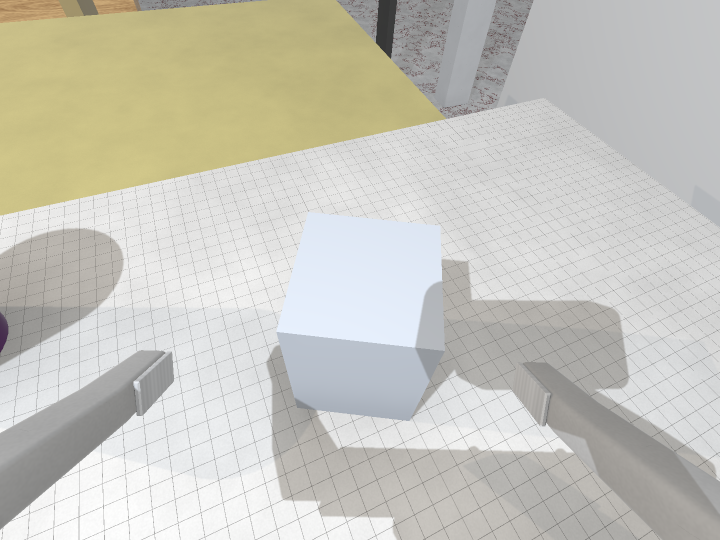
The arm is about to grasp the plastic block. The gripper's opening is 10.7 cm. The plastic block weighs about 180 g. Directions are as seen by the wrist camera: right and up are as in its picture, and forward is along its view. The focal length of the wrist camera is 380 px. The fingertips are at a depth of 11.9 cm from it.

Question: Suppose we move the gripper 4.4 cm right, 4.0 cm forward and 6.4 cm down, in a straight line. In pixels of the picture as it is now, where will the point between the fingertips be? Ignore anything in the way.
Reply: [453, 498]

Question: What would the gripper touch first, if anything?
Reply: The table
